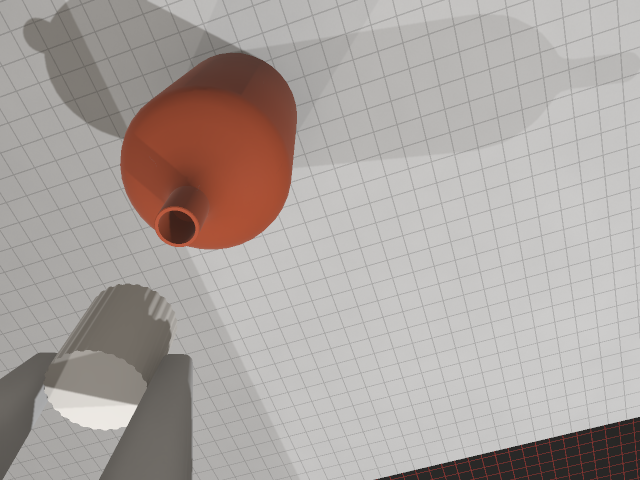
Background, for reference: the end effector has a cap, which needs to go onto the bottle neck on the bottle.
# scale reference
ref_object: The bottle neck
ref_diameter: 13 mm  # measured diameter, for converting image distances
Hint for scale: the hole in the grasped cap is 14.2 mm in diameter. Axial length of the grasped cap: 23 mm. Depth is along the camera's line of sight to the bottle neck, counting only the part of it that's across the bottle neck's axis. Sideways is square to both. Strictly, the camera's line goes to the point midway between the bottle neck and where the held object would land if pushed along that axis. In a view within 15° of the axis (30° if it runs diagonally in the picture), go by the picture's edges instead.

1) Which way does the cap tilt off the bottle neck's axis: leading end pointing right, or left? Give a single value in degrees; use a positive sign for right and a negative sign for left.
0.0
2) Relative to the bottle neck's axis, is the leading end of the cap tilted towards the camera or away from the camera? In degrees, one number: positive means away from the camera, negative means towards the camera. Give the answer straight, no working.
0.0
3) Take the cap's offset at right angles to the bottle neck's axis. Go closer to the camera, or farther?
Closer.
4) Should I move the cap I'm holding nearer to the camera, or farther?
I should move it nearer.
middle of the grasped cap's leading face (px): (134, 320)
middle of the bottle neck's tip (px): (176, 227)
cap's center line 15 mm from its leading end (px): (111, 364)
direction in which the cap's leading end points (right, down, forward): [-0.02, -0.44, 0.90]
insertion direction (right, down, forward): [-0.02, -0.44, 0.90]
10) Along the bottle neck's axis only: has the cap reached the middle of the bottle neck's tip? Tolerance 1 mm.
no
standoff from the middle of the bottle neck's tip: 40.2 mm
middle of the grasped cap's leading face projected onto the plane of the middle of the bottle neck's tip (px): (175, 241)
